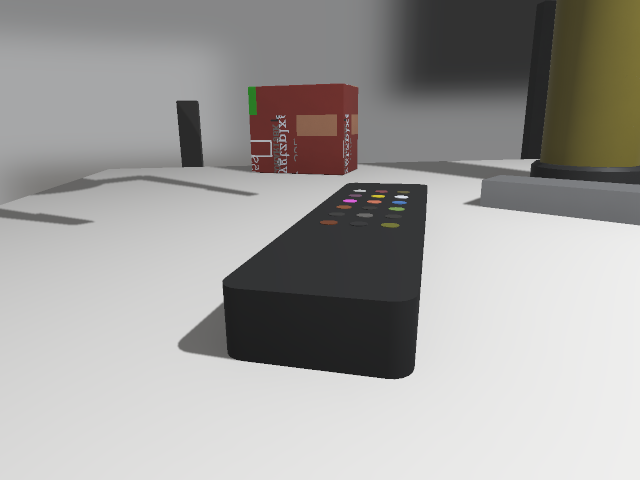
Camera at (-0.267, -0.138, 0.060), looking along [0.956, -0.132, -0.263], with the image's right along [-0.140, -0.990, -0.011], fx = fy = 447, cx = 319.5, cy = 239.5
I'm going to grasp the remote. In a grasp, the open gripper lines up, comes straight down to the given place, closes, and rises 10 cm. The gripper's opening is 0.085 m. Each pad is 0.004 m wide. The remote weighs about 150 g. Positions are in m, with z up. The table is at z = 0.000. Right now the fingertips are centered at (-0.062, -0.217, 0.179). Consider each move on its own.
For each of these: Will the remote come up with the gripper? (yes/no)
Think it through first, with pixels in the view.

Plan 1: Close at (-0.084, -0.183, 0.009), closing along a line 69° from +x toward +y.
Open fingertips: (270, 234) and (466, 243)
Their height above the table: 0.009 m
Way in: clear.
The fingers overlap it by 0.011 m from their tips.
Width at the pads: 0.049 m
Once gripped, the pads press on it head-on.
Weight: about 150 g
Center of mass: (365, 236), 0.001 m horizontally from the middle of where it's gripped
The pads can hold that.
Answer: yes

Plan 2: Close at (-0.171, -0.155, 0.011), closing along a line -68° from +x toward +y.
Open fingertips: (148, 380) and (461, 294)
Their height above the table: 0.011 m
Way in: clear.
The fingers overlap it by 0.009 m from their tips.
They meet a corner or a slope.
That's too steep for friction to hold.
Answer: no

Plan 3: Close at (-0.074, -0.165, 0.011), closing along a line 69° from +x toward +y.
Open fingertips: (230, 225) and (415, 233)
Their height above the table: 0.011 m
Way in: a finger hits the remote at (417, 216).
Answer: no

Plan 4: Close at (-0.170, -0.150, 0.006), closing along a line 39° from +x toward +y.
Open fingertips: (211, 300) and (482, 421)
Their height above the table: 0.006 m
Way in: clear.
The fingers overlap it by 0.013 m from their tips.
They meet a corner or a slope.
That's too steep for friction to hold.
Answer: no

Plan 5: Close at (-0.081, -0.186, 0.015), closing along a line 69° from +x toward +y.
Open fingertips: (276, 219) and (470, 227)
Their height above the table: 0.015 m
Way in: clear.
The fingers overlap it by 0.005 m from their tips.
Width at the pads: 0.048 m
Once gripped, the pads press on it head-on.
Weight: about 150 g
Center of mass: (365, 236), 0.004 m horizontally from the middle of where it's gripped
The pads can hold that.
Answer: yes
